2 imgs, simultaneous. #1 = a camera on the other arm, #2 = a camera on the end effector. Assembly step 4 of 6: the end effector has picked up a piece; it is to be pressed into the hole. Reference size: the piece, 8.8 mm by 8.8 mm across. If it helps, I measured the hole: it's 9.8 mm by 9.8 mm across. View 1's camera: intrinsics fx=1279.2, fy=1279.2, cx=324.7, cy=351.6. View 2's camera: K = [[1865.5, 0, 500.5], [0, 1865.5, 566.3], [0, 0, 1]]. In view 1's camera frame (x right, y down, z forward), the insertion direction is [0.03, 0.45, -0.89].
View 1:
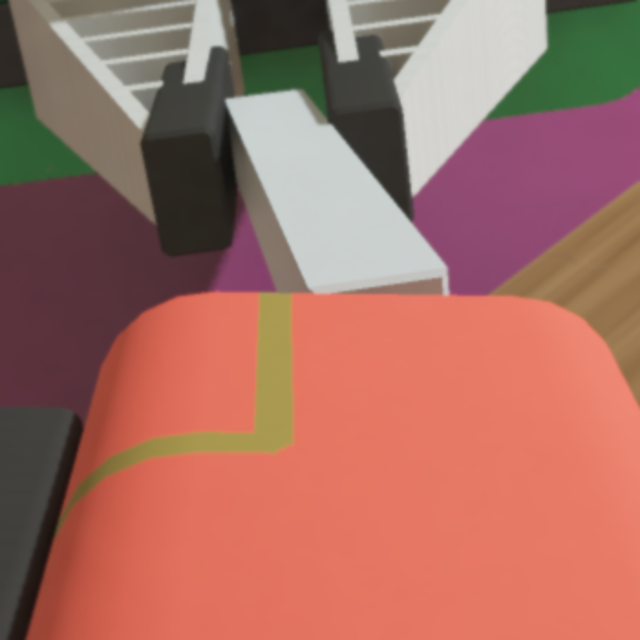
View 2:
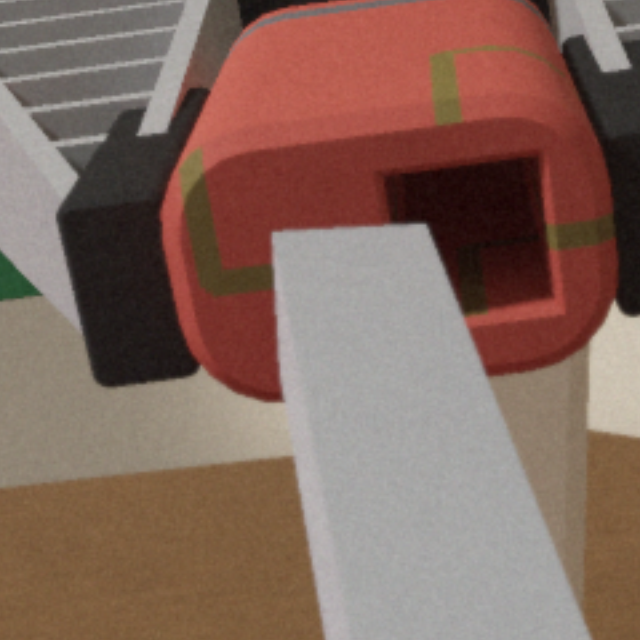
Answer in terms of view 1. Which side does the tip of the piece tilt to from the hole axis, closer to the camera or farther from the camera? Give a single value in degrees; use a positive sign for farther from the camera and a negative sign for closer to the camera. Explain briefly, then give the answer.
Tip at (385, 345)
50 mm back along its center line: (289, 171)
If it were straight, that would be at (347, 120)
The difference has a component of 44.7 px farther from the camera
At about 9.79 px/mm, that's 44.7 / 9.79 = 4.6 mm
Its tail end leans asin(4.6 / 50) = 5° that way, so its tip points closer to the camera
Answer: -5
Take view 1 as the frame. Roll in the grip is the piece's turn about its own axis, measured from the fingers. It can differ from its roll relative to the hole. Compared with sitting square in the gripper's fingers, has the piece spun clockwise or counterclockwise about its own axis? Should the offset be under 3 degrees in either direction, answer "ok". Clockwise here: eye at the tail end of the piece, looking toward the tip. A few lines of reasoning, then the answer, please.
Across its tip, its midline runs from (323, 354) to (446, 336)
Square in the fingers, that would run from (323, 356) to (446, 334)
So it's rolled about 2° counterclockwise
Answer: ok
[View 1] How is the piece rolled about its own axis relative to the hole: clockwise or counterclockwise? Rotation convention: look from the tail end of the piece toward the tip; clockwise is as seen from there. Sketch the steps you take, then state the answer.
Across its tip, its midline runs from (323, 354) to (446, 336)
Matched to the hole, that would run from (322, 347) to (446, 343)
So it's rolled about 7° clockwise
Answer: Clockwise
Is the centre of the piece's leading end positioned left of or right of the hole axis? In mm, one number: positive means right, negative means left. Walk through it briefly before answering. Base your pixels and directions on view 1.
Tip at (385, 345), hole at (267, 429)
Gap along the axis ≈ 9.8 mm
Pushed straight in, it lands at (397, 421)
Its miss has a component of 130.8 px right
Scale that way ≈ 17.77 px/mm
Offset = 130.8 / 17.77 = 7.4 mm
Answer: +7.4
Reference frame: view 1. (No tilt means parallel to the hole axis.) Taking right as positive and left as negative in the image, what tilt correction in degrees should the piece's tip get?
-7°
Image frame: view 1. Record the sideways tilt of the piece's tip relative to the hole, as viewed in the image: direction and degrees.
Right, 7°
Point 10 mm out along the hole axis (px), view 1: (268, 350)
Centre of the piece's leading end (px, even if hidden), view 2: (351, 297)
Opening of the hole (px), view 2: (471, 244)
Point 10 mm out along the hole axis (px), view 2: (476, 290)
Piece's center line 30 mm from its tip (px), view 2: (420, 550)
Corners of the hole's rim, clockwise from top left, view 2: (382, 178), (538, 157), (556, 307), (405, 327)
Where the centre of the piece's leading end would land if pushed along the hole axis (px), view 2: (354, 250)
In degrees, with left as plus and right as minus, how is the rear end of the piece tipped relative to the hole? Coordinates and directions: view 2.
-7°
